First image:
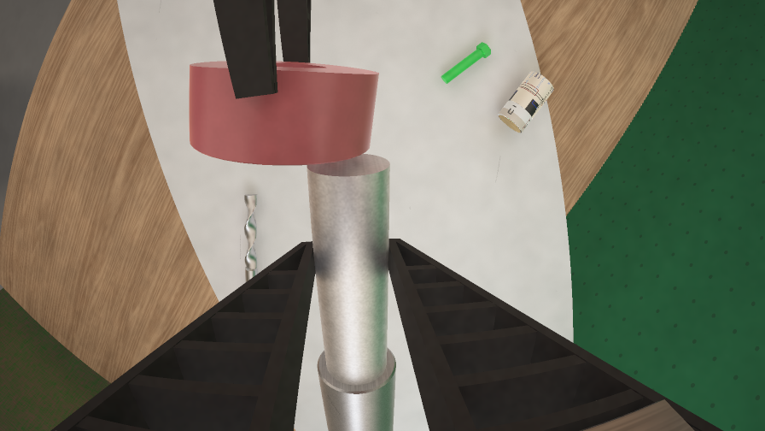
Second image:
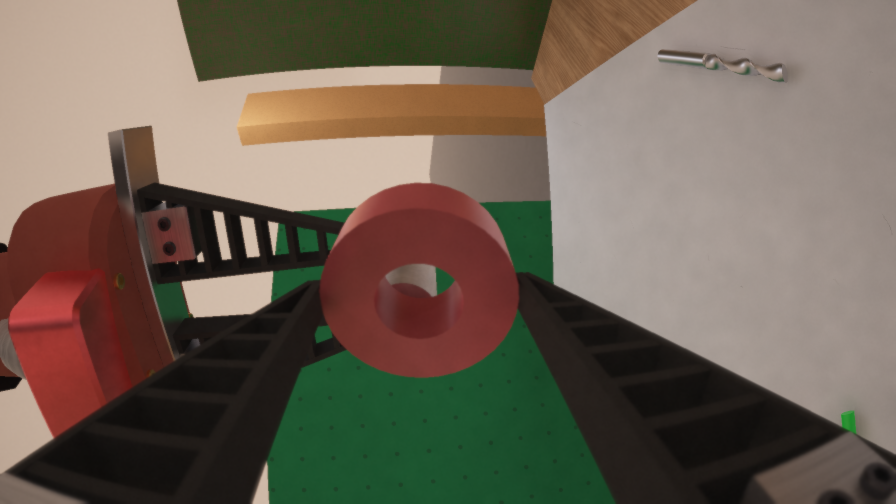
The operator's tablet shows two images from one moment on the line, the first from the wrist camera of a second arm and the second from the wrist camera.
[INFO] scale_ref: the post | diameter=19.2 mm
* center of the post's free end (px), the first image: (348, 163)
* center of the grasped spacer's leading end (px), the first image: (280, 137)
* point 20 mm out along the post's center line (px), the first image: (346, 76)
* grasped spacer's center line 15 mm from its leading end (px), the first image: (283, 76)
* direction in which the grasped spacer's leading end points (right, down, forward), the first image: [-0.13, 0.90, 0.42]
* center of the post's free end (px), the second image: (403, 314)
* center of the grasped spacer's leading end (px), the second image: (420, 265)
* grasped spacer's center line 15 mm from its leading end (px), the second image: (419, 296)
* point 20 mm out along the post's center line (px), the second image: (400, 352)
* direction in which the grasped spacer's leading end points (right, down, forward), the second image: [-0.03, -0.44, 0.90]
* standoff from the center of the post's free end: 5.5 mm
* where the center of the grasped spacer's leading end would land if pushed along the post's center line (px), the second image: (421, 258)
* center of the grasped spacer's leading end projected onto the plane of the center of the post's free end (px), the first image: (281, 159)
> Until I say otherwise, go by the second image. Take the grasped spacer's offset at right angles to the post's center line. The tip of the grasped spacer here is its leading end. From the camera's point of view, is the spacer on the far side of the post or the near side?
The near side
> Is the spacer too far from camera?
No
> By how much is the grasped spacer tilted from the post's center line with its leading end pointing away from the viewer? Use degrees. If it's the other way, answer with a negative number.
-7
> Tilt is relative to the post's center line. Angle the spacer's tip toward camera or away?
away
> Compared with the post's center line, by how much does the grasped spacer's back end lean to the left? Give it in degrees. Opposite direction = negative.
0
